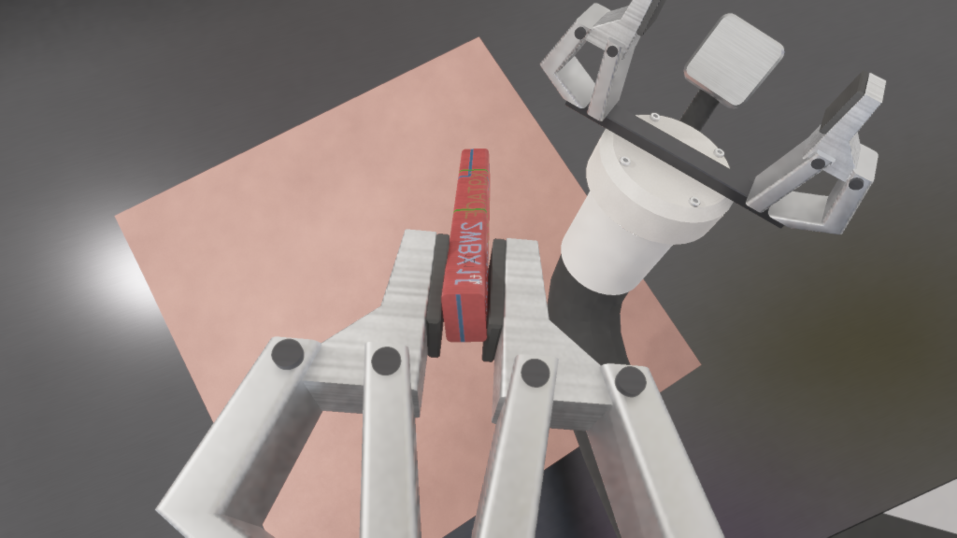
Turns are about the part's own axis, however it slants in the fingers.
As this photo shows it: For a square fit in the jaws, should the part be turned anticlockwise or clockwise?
Clockwise
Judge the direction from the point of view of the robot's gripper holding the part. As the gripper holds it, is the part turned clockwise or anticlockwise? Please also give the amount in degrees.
Anticlockwise, 8°
